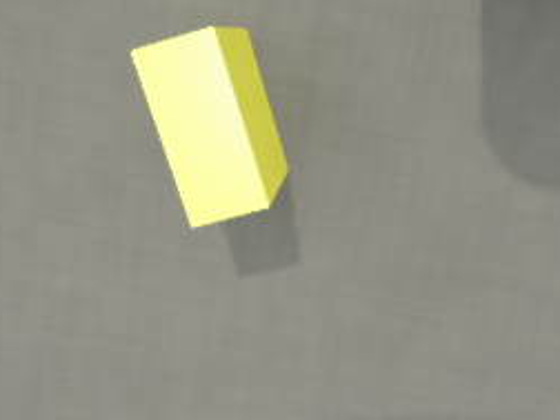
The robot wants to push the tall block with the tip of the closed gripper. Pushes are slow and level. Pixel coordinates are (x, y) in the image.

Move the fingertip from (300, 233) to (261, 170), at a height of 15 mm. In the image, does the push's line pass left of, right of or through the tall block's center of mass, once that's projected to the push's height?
Through it

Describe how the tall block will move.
It slides along with almost no turn.
